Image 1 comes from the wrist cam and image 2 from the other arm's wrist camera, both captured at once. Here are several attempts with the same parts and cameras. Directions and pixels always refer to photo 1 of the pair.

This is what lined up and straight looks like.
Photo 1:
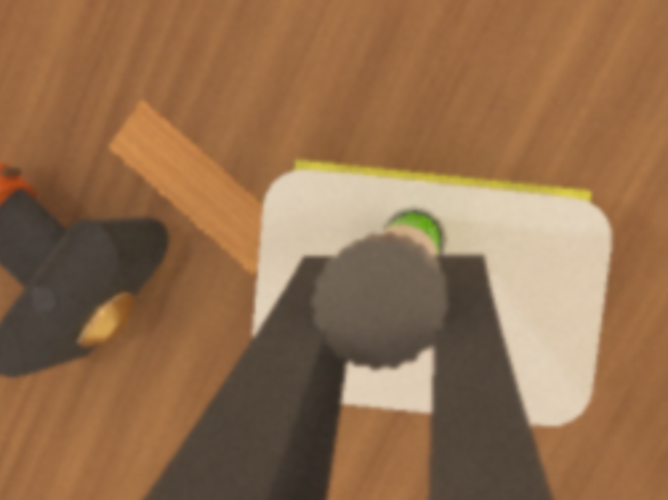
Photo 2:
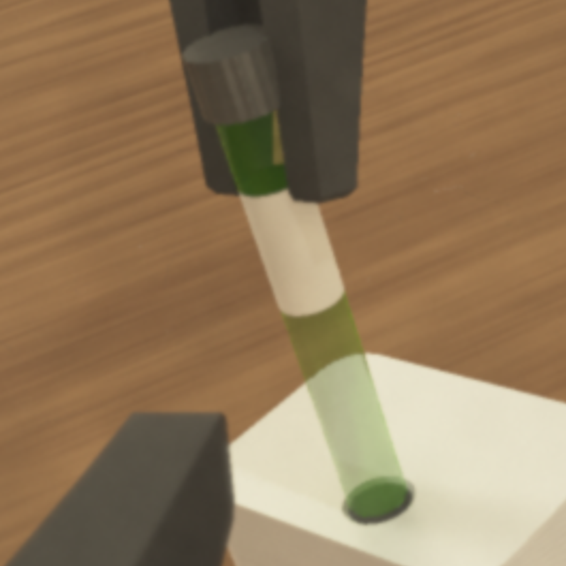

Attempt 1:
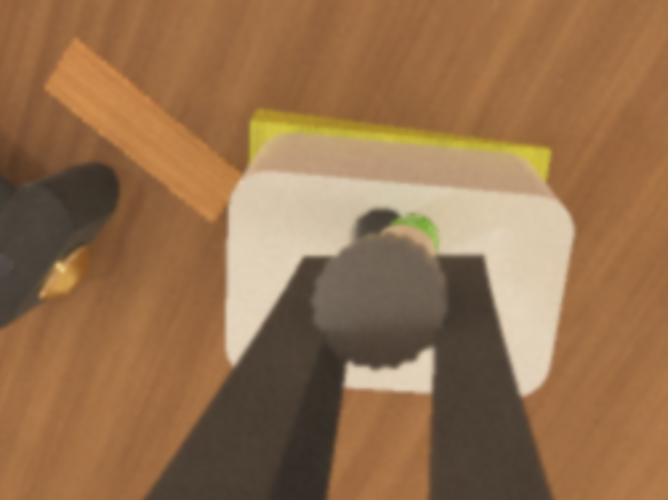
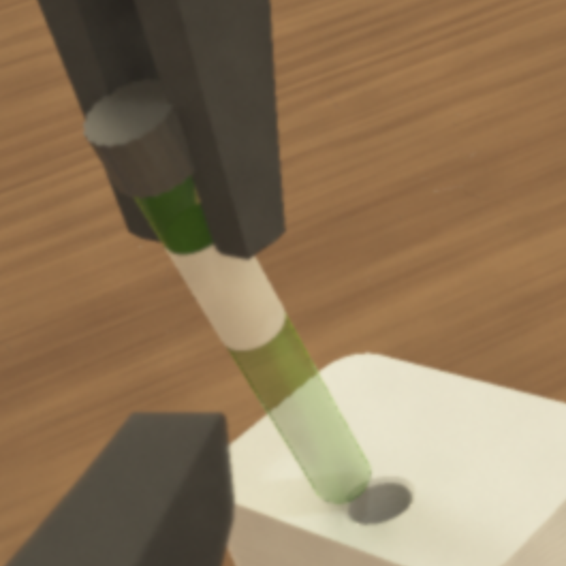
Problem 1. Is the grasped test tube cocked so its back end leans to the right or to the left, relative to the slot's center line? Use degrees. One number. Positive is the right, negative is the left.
-4
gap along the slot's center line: 3 mm

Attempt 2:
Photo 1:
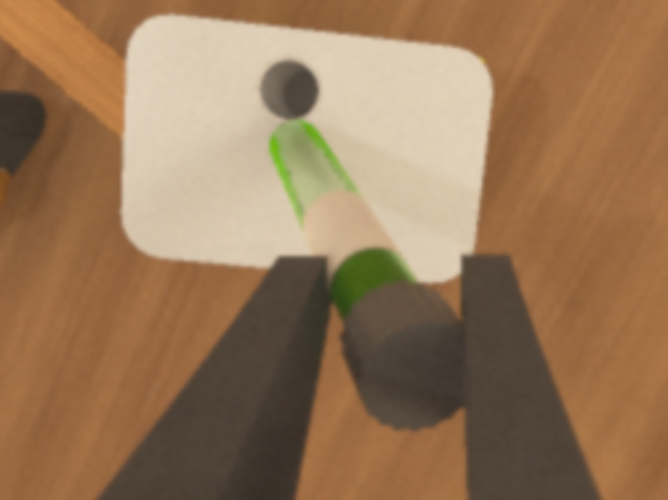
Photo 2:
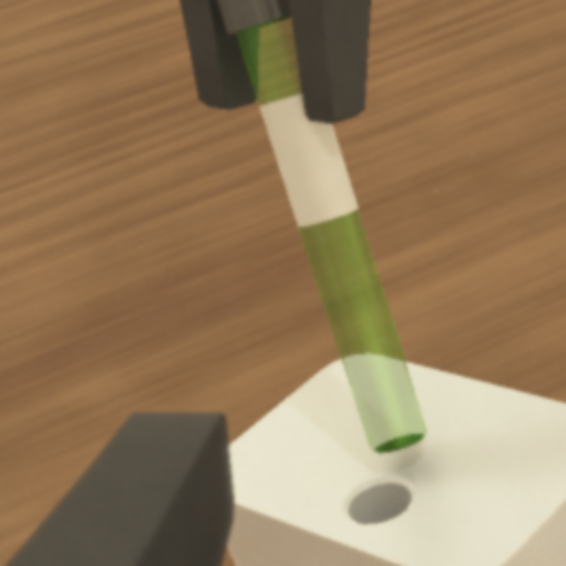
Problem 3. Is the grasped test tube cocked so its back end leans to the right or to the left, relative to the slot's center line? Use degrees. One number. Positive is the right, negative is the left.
+14
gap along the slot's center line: 5 mm

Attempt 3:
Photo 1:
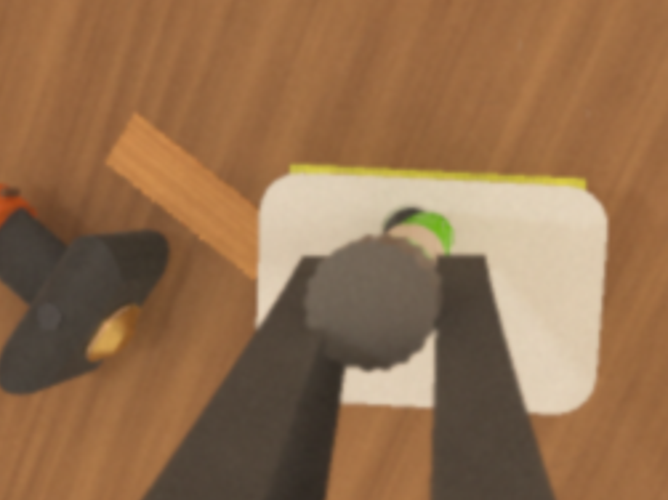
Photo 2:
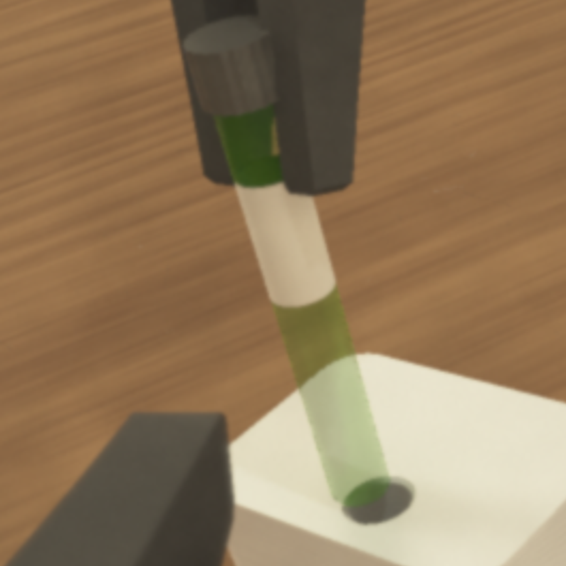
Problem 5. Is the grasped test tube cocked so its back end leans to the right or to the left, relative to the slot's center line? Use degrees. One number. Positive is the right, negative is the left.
-3
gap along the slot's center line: 2 mm

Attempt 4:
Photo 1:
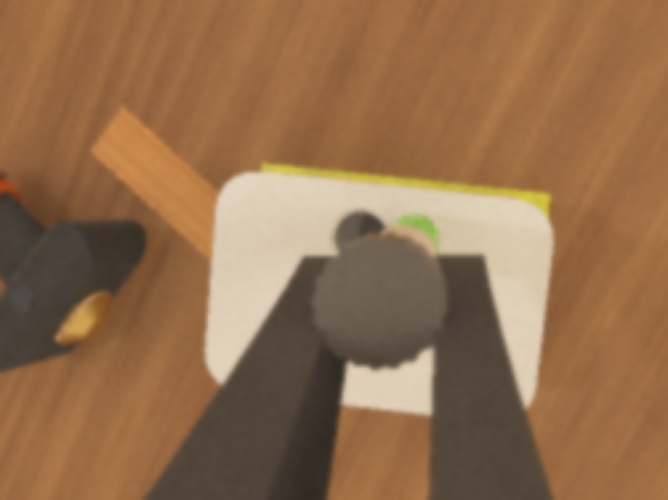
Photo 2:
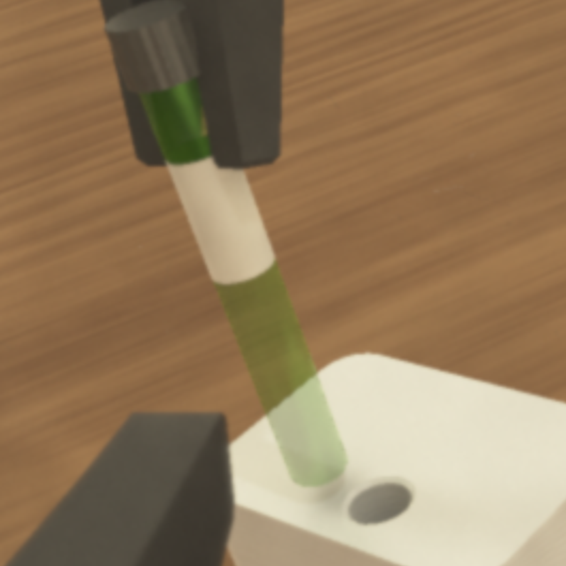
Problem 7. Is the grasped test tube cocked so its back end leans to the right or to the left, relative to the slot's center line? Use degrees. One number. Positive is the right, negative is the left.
+2
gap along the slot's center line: 5 mm

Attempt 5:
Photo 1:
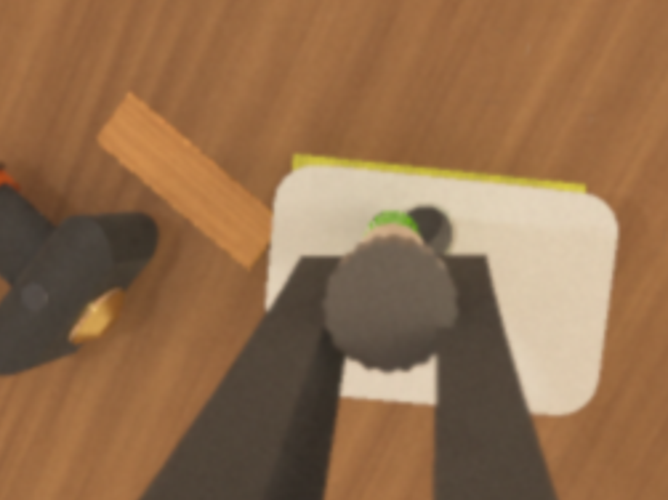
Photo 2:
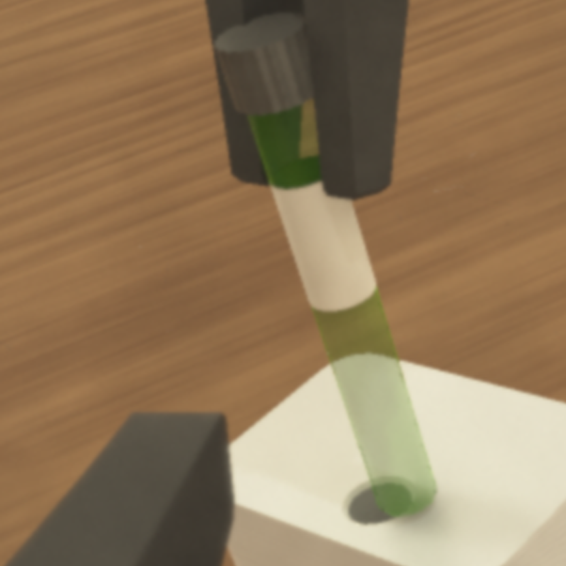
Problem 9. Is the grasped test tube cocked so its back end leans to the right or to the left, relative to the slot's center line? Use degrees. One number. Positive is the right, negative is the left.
0
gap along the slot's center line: 2 mm
